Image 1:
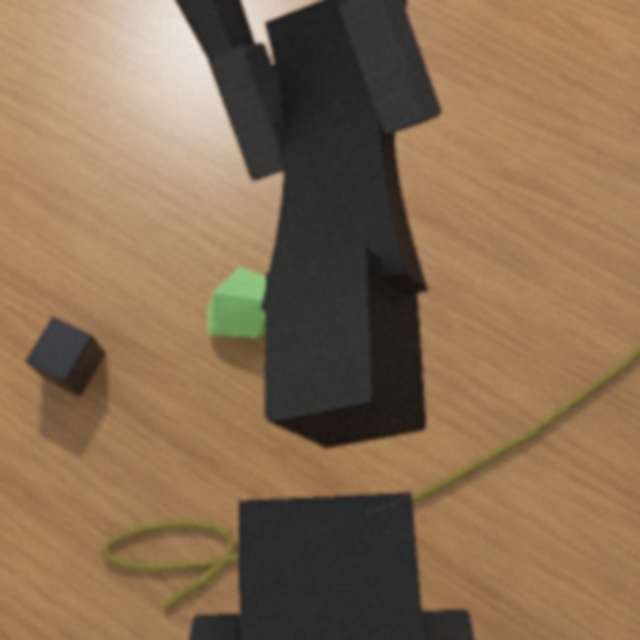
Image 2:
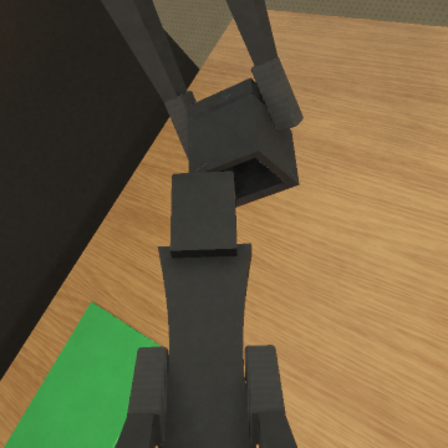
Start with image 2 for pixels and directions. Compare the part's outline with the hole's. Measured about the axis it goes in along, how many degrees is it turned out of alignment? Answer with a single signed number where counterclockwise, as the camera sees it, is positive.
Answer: -31 degrees
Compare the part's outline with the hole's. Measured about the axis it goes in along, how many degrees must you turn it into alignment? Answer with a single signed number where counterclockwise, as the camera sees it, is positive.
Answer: +31 degrees
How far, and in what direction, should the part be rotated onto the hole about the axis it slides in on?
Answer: 31 degrees counterclockwise
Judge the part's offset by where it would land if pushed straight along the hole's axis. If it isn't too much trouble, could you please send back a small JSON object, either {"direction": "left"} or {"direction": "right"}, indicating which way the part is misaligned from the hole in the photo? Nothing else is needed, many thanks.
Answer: {"direction": "left"}
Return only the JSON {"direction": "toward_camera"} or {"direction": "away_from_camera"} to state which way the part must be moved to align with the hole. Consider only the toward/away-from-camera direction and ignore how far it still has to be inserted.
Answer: {"direction": "away_from_camera"}
